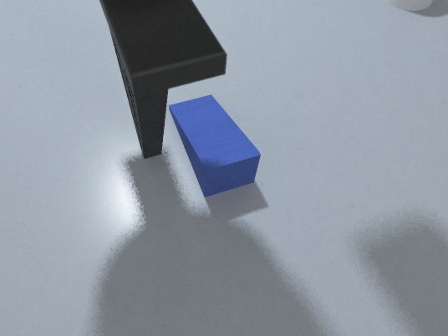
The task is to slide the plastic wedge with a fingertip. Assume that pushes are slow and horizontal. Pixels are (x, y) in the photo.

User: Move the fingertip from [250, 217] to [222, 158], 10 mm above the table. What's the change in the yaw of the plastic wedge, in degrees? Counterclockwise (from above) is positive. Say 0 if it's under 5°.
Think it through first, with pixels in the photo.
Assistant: In the photo, it goes mostly up.
The center of mass is at [213, 144].
The push's line passes through the center of mass.
Pushing up, through the center of mass, slides it with almost no turn.
Answer: 0
